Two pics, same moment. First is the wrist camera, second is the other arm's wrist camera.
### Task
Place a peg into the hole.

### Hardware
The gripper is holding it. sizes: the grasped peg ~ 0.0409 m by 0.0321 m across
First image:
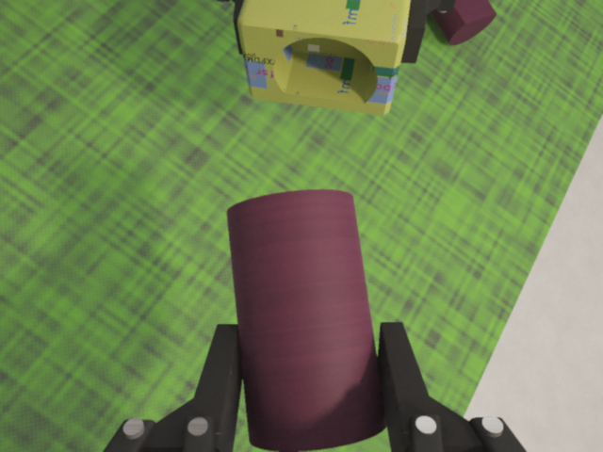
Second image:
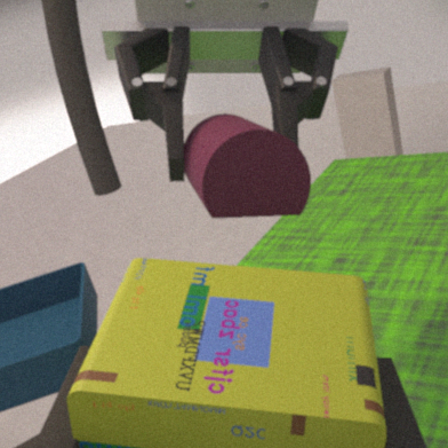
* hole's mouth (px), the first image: (324, 78)
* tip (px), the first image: (290, 206)
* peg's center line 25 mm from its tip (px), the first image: (299, 283)
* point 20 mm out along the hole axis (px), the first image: (316, 117)
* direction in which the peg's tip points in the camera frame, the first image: [-0.12, -0.98, 0.18]
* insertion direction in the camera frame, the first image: [0.19, -0.89, 0.42]
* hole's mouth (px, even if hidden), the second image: (233, 333)
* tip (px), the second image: (257, 185)
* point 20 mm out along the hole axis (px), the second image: (241, 291)
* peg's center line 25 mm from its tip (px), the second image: (243, 173)
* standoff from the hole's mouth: 66.1 mm
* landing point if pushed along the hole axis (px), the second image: (238, 295)
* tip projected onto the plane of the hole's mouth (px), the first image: (323, 52)
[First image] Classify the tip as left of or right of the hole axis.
left
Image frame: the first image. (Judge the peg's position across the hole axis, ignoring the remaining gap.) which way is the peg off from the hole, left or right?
left
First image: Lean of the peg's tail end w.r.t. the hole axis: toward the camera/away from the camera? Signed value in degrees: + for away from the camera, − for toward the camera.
+13.6
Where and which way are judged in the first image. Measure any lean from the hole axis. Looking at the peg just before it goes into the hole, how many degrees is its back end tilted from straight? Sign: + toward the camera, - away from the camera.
-13.6°
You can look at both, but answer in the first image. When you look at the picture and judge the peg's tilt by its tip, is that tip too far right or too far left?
The tip is too far left.
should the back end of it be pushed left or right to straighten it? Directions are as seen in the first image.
left
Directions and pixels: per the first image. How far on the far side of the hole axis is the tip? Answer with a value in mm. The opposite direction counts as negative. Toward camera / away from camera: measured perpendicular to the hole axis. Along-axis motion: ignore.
-13.5
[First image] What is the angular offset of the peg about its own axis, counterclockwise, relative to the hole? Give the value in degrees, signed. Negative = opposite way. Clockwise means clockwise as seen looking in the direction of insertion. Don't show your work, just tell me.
0.0
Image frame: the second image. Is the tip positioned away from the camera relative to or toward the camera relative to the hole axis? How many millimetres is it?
toward, 13.7 mm
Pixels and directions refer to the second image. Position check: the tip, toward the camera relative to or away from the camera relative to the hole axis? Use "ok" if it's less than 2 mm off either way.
toward
